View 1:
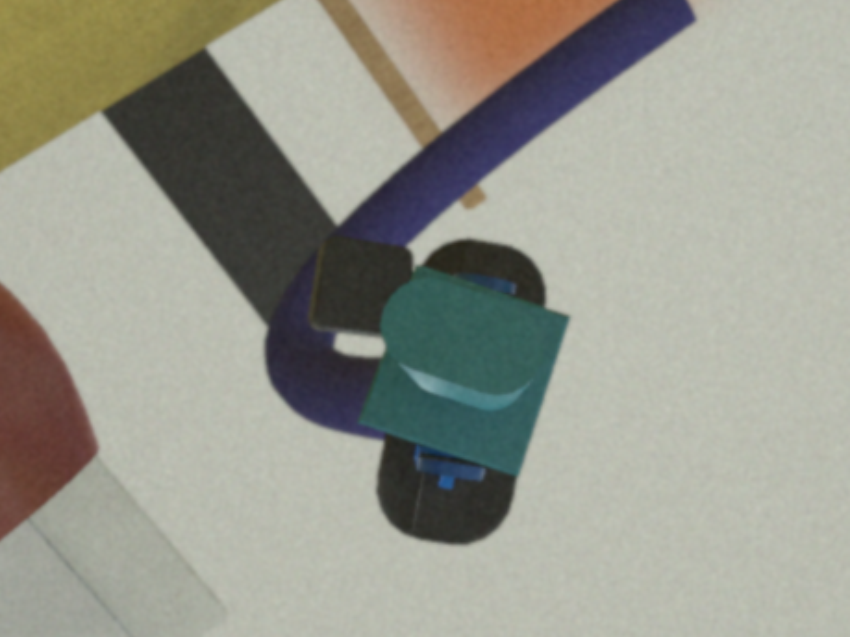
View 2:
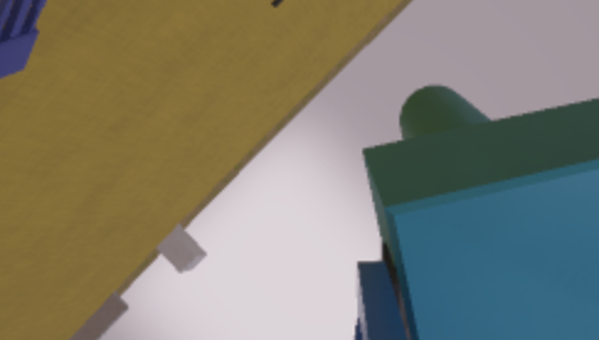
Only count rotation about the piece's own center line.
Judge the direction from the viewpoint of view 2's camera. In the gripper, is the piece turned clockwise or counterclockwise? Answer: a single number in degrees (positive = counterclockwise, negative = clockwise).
9
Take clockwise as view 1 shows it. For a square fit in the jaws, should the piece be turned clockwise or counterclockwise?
Counterclockwise
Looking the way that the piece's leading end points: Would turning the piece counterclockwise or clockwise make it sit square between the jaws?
Clockwise
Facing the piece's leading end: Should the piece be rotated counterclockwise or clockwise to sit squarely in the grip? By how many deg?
Counterclockwise, 9°
